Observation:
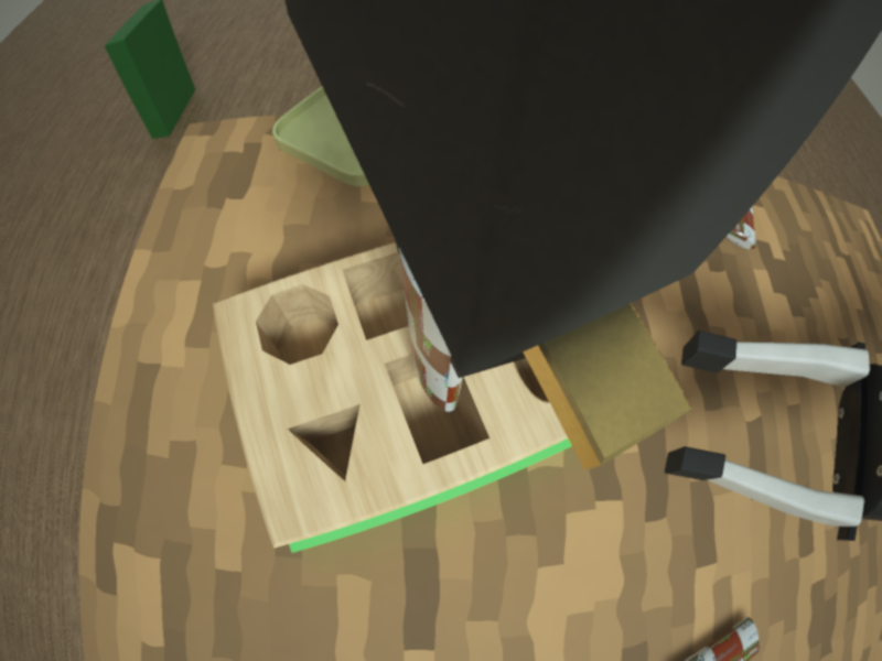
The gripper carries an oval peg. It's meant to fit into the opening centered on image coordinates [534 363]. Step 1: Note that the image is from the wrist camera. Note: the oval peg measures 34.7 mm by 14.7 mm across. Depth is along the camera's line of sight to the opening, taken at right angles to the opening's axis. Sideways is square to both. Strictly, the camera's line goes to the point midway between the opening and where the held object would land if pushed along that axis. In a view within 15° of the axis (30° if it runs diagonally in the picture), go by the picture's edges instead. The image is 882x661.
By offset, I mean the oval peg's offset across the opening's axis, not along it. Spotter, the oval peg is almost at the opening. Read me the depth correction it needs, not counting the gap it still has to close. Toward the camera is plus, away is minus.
-29.1 mm
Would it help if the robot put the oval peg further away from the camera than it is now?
Yes
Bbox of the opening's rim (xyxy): [510, 327, 558, 401]
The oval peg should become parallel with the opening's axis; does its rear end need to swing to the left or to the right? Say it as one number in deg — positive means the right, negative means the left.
3
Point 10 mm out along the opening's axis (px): [540, 356]
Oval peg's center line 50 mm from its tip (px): [435, 329]
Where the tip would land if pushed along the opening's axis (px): [434, 377]
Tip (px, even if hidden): [435, 375]
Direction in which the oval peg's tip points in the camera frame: [-0.01, 0.40, 0.92]
